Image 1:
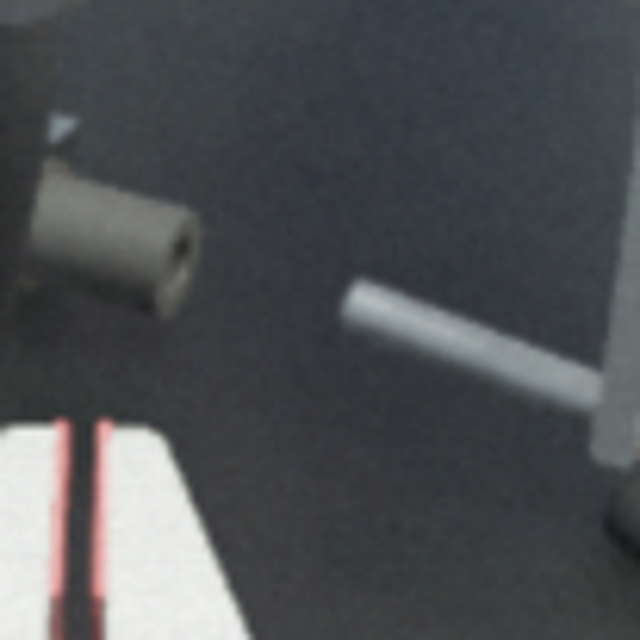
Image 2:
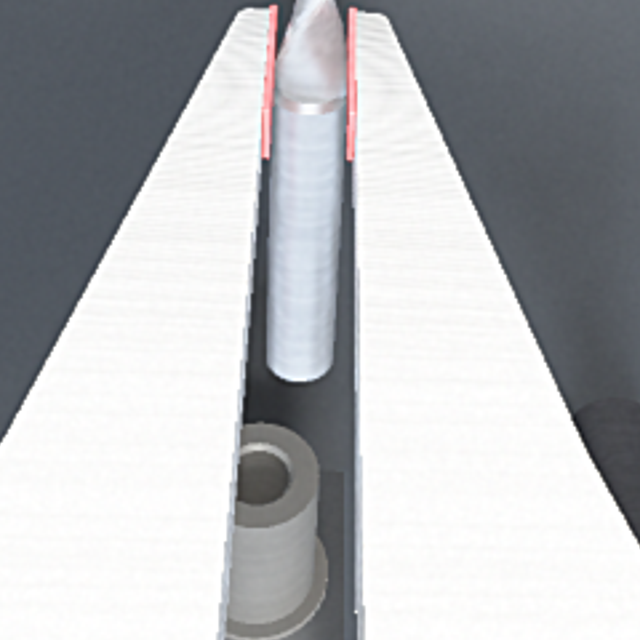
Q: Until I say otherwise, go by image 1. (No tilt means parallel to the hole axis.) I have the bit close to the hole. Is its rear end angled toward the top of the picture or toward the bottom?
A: Bottom

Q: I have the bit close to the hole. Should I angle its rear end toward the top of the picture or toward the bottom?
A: Top

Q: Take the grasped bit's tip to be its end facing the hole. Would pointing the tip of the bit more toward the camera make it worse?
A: Yes

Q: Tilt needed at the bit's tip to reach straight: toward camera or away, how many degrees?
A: Away, 2.5°

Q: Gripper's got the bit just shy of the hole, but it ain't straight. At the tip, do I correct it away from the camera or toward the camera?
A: Away

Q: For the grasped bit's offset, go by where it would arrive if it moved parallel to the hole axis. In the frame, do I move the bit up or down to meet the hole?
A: down

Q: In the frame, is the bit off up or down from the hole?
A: up

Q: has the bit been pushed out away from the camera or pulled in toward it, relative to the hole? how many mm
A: pulled in toward the camera, 6.4 mm

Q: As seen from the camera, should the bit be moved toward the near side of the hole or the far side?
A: far
